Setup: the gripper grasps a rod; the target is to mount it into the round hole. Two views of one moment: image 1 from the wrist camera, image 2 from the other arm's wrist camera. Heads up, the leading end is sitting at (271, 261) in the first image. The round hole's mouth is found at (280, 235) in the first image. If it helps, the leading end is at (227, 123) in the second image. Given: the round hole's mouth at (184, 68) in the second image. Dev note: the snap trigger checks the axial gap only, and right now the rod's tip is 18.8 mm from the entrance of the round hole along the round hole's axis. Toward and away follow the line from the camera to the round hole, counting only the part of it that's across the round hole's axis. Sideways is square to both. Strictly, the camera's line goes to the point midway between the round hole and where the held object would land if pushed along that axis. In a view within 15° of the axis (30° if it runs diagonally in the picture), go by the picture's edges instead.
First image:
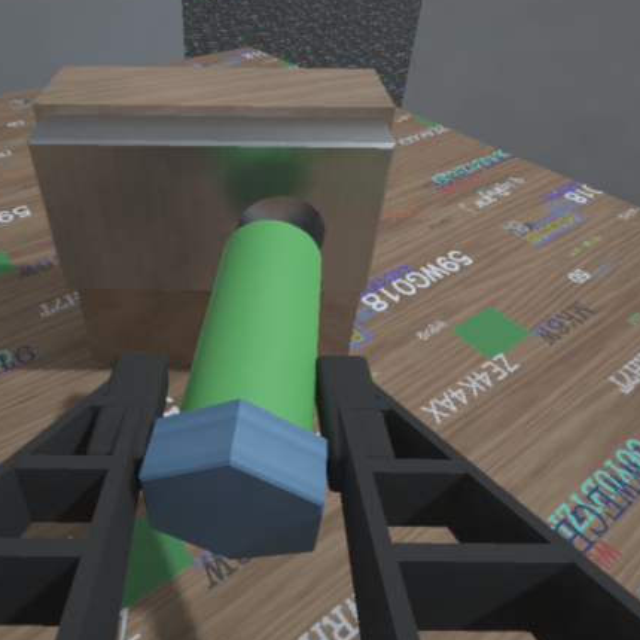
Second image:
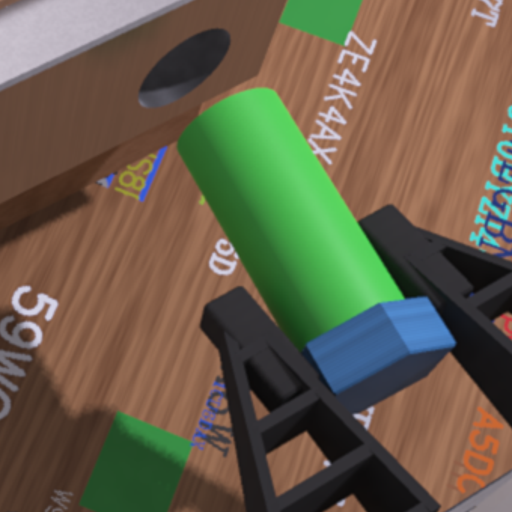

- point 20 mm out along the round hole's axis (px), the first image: (284, 280)
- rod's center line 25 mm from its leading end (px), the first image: (259, 334)
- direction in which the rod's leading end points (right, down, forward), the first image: [0.14, -0.65, 0.75]
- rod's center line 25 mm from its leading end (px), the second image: (284, 219)
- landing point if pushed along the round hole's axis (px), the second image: (176, 61)
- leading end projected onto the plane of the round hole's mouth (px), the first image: (269, 220)
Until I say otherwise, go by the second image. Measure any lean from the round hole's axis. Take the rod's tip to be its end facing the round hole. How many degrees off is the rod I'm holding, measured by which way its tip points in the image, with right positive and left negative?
7.4°
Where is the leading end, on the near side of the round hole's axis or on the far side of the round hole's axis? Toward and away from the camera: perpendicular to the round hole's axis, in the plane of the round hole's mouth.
near side
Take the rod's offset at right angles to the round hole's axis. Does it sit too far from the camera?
No.
